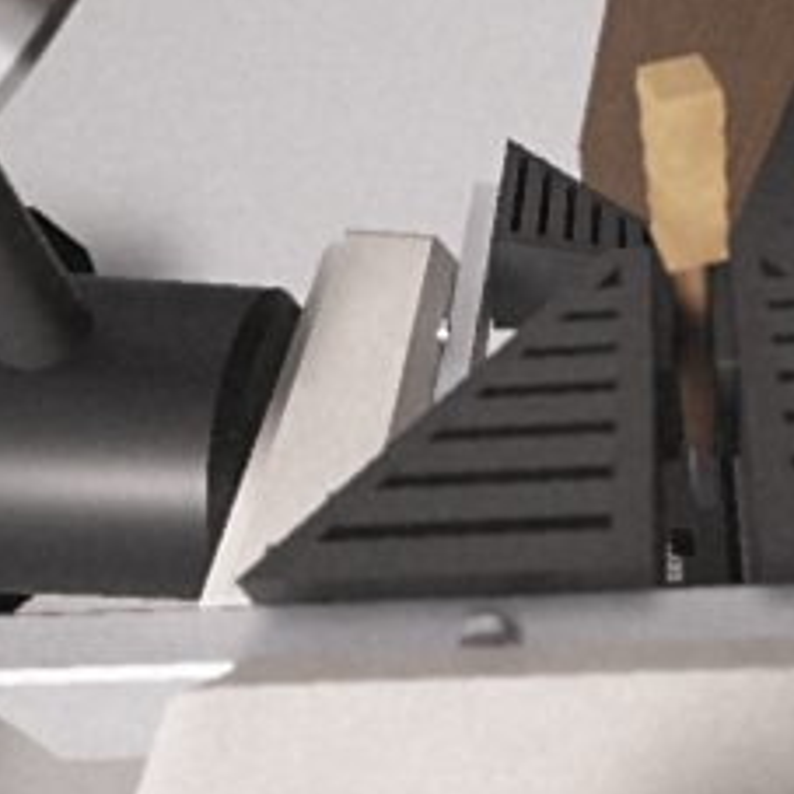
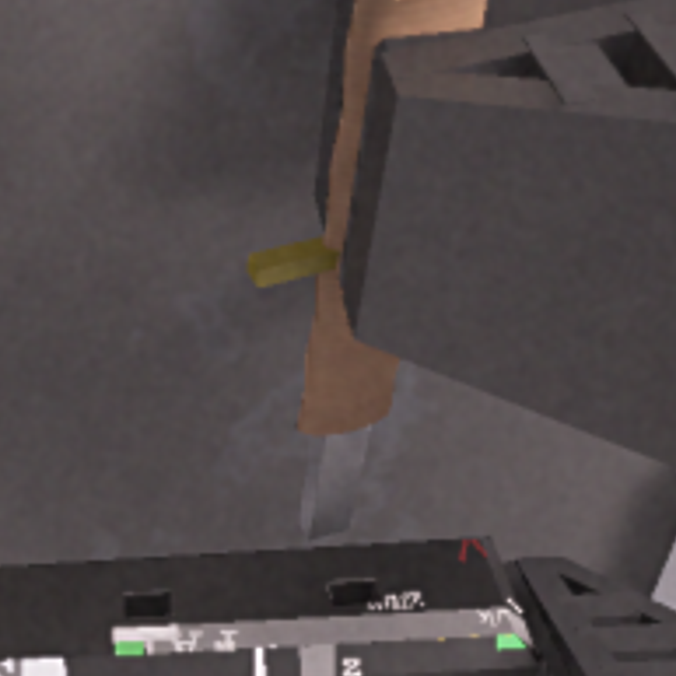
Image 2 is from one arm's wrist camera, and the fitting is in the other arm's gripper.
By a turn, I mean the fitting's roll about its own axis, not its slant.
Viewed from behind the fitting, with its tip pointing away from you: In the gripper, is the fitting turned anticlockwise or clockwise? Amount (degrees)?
15 degrees anticlockwise
